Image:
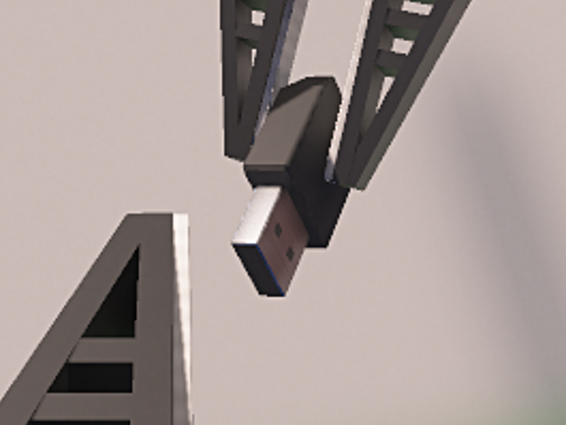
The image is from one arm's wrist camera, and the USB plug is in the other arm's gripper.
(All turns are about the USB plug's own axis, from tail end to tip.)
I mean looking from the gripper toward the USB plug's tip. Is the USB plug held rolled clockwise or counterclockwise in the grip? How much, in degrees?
19 deg clockwise
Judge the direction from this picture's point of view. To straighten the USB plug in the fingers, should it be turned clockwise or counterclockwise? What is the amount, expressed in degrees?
19 deg clockwise
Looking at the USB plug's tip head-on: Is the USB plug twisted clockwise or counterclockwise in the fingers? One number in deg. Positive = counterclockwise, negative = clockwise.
19
